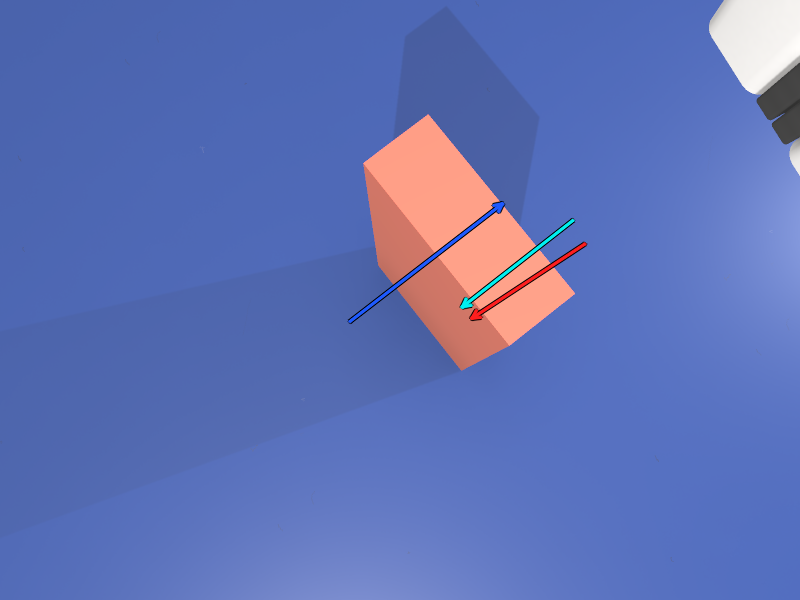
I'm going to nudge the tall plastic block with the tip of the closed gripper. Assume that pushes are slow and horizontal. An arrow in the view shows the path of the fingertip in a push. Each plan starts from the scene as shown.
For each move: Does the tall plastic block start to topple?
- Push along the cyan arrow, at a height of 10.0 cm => Yes
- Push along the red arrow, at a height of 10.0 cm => Yes
